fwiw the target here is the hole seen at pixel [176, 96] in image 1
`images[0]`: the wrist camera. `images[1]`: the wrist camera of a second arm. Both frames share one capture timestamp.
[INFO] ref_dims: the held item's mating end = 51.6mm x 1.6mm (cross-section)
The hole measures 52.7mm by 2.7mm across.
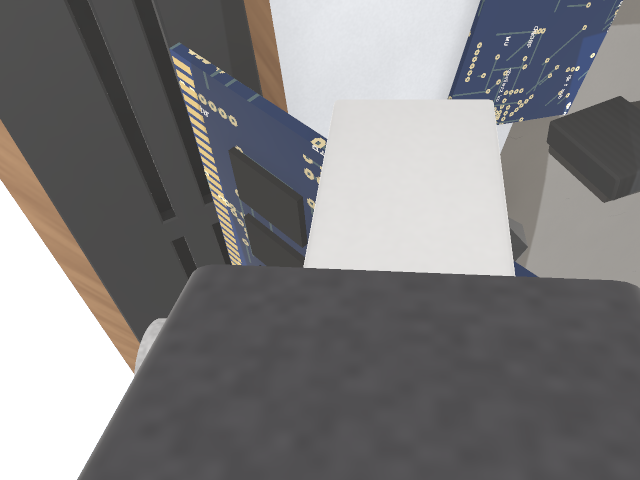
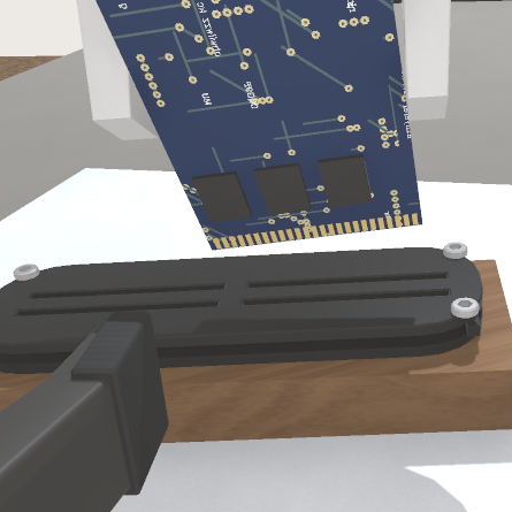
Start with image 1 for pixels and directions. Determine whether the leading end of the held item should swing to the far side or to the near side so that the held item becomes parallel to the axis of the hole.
Far side
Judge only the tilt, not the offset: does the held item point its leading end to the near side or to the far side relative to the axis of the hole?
Near side
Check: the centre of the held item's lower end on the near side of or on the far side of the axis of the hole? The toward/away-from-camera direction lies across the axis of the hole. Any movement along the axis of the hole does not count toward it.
Far side
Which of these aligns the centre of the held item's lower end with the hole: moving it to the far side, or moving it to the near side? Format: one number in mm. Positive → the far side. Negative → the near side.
-5
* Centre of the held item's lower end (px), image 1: (211, 181)
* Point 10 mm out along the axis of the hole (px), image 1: (194, 129)
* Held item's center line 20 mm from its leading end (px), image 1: (299, 250)
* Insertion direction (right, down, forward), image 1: [-0.43, -0.66, 0.61]
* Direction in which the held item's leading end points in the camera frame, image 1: [-0.71, -0.54, 0.44]
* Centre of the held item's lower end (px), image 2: (316, 235)
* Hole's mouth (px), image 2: (345, 296)
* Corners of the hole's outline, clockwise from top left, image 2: (242, 299), (449, 289), (450, 294), (240, 304)
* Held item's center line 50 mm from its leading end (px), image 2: (259, 47)
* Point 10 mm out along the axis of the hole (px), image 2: (341, 261)
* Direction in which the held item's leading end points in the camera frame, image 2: [0.15, 0.59, 0.79]
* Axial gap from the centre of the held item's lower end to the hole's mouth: 17 mm
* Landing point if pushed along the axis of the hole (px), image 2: (323, 296)
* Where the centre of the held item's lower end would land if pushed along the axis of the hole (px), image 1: (180, 124)
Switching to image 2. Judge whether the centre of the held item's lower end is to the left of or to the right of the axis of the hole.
Left
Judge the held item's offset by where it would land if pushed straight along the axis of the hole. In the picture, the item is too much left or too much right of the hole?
Too much left
